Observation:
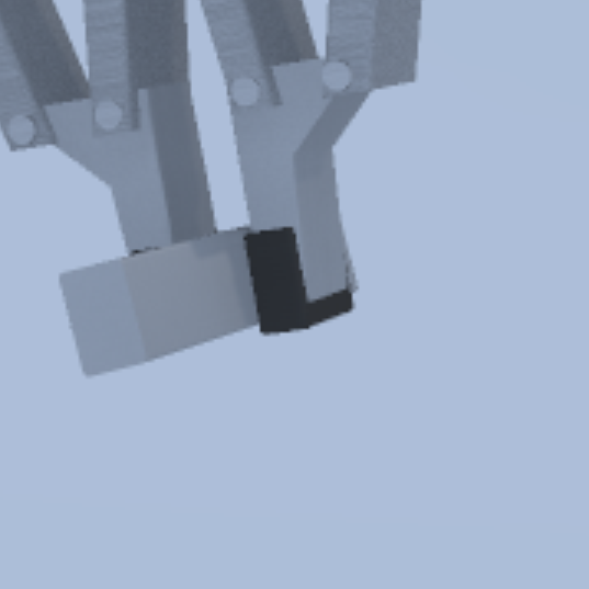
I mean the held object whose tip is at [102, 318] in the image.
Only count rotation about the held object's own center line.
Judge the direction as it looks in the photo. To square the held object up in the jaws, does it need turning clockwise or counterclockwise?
clockwise
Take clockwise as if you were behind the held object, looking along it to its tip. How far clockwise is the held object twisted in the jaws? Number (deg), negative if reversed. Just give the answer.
5
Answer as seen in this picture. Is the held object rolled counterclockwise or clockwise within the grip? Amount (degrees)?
counterclockwise, 5°
